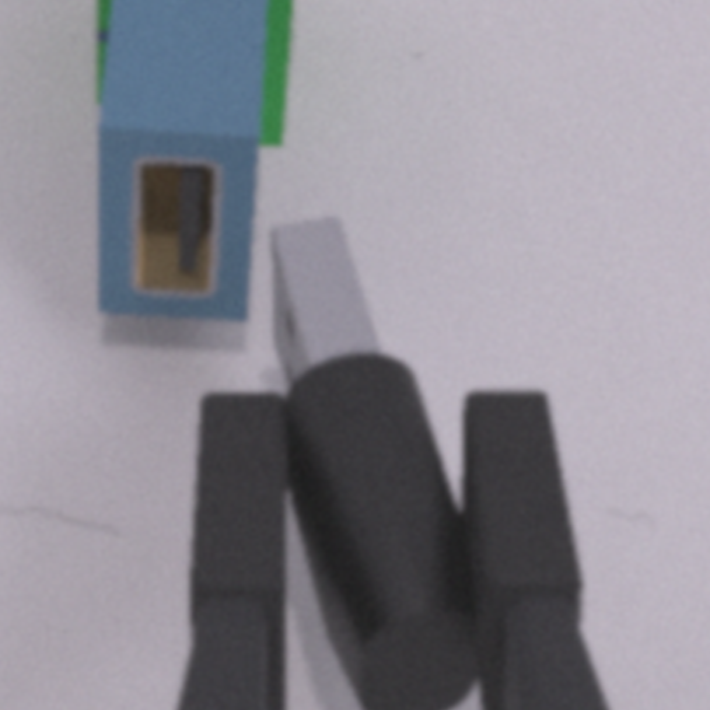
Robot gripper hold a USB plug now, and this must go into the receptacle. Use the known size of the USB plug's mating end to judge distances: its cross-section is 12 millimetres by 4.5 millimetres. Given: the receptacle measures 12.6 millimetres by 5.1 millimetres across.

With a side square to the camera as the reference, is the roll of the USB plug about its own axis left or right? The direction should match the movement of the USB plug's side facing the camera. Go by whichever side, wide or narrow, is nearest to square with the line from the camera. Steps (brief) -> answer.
Across its leading end, its midline runs from [271, 285] to [338, 274]
Square to the camera, that would run from [272, 290] to [338, 270]
So it's rolled about 11° right
=> Right
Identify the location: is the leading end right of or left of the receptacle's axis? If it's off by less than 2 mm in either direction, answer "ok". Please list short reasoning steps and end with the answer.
Leading end at [305, 280], receptacle at [175, 228]
Gap along the axis ≈ 9.2 mm
Pushed straight in, it lands at [308, 181]
Its miss has a component of 129.9 px right
Scale that way ≈ 14.59 px/mm
Offset = 129.9 / 14.59 = 8.9 mm
=> Right
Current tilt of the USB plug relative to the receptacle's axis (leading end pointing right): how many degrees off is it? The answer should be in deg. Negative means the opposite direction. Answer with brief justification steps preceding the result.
Leading end at [305, 280]
30 mm back along its center line: [417, 661]
If it were straight, that would be at [292, 658]
The difference has a component of 126.3 px right
At about 17.27 px/mm, that's 126.3 / 17.27 = 7.3 mm
Its tail end leans asin(7.3 / 30) = 14° that way, so its leading end points left
=> -14
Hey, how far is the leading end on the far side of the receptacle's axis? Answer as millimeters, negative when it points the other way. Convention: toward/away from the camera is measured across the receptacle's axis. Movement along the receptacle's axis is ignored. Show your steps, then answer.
Leading end at [305, 280], receptacle at [175, 228]
Gap along the axis ≈ 9.2 mm
Pushed straight in, it lands at [308, 181]
Its miss has a component of 54.6 px towards the camera
Scale that way ≈ 10.35 px/mm
Offset = 54.6 / 10.35 = 5.3 mm
=> -5.3
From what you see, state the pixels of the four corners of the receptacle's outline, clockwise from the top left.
[140, 160], [215, 165], [209, 292], [137, 288]
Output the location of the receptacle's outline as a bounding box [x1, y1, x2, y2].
[137, 160, 215, 292]
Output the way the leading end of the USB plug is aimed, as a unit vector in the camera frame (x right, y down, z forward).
[-0.22, -0.75, 0.62]
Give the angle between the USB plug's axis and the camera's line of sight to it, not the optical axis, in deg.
50°
